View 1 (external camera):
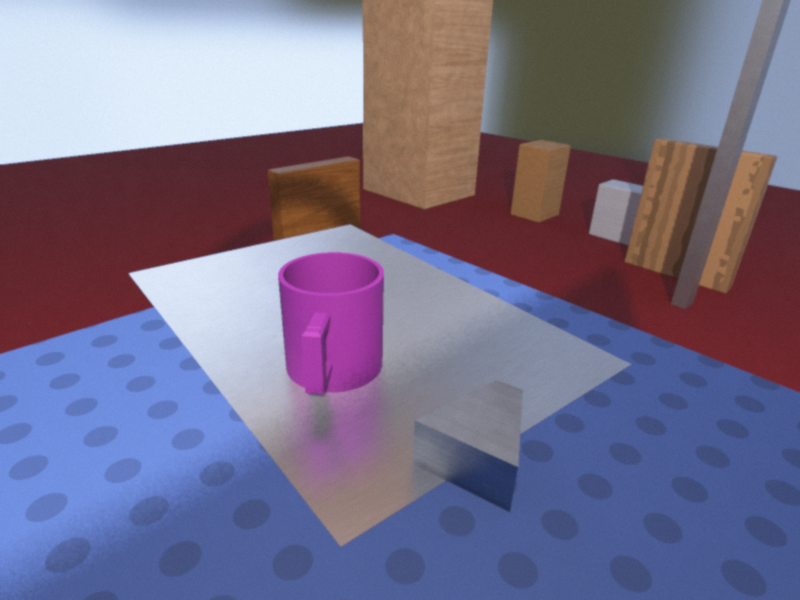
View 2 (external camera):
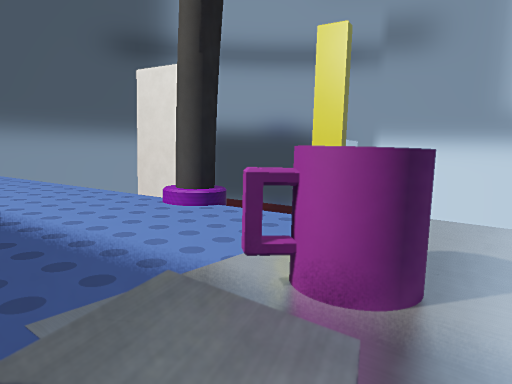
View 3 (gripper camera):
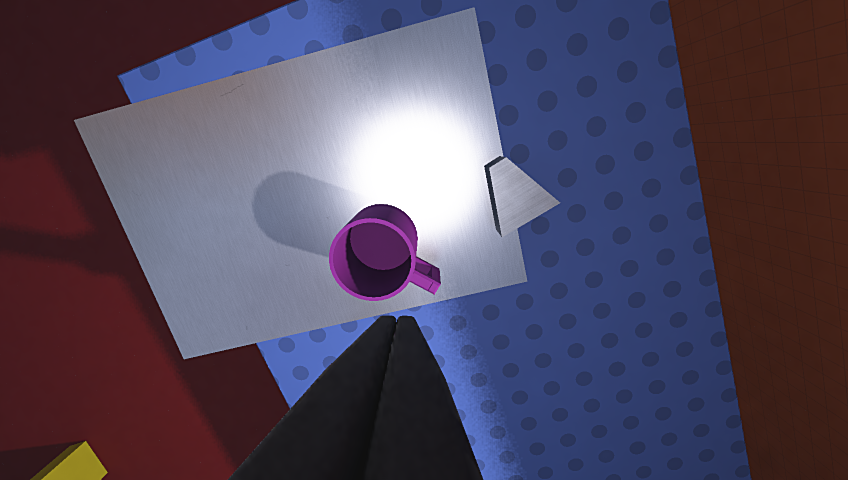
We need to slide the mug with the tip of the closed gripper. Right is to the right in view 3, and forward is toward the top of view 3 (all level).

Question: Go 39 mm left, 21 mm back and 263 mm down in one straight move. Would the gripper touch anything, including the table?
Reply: Yes.
